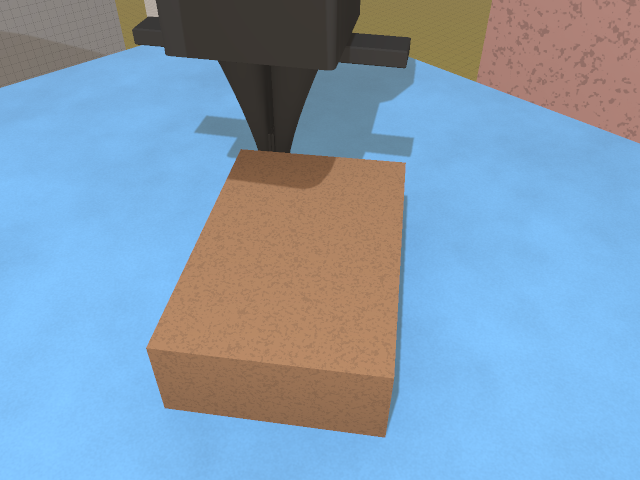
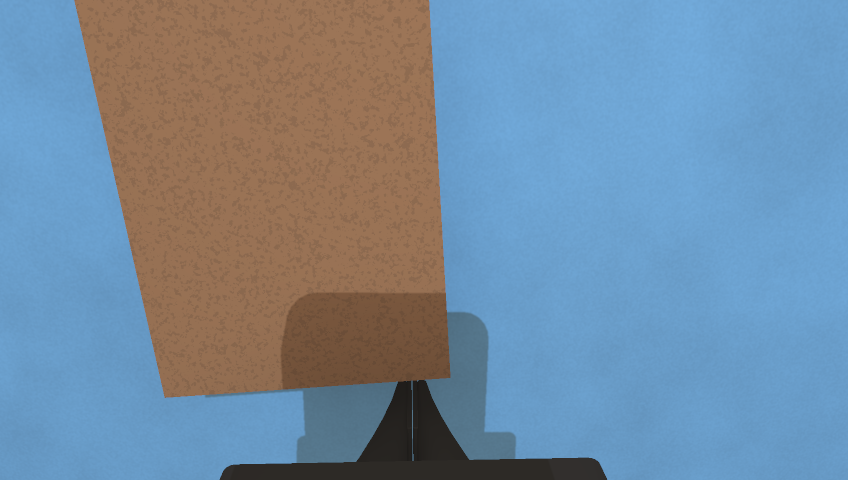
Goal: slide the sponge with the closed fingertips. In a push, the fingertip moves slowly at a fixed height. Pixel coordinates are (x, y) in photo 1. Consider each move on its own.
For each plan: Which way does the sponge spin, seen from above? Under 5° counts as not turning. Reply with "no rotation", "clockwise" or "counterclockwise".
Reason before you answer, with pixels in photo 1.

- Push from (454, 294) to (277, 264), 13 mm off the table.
Center of mass: (300, 269)
Looking along the push, its line passes 1 mm right of the center of mass.
That leaves almost no lever to turn it.
Answer: no rotation

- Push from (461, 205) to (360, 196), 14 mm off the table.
Center of mass: (300, 269)
Looking along the push, its line passes 41 mm right of the center of mass.
Pushing on the right turns it counterclockwise.
Answer: counterclockwise

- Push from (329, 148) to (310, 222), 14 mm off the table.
Center of mass: (300, 269)
The line of the push goes through the center of mass.
That leaves almost no lever to turn it.
Answer: no rotation

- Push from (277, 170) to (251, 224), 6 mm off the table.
Center of mass: (300, 269)
Looking along the push, its line passes 25 mm right of the center of mass.
Pushing on the right turns it counterclockwise.
Answer: counterclockwise

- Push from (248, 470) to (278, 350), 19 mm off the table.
Center of mass: (300, 269)
Looking along the push, its line passes 1 mm right of the center of mass.
That leaves almost no lever to turn it.
Answer: no rotation

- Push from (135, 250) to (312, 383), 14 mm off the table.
Center of mass: (300, 269)
Looking along the push, its line passes 30 mm right of the center of mass.
Pushing on the right turns it counterclockwise.
Answer: counterclockwise
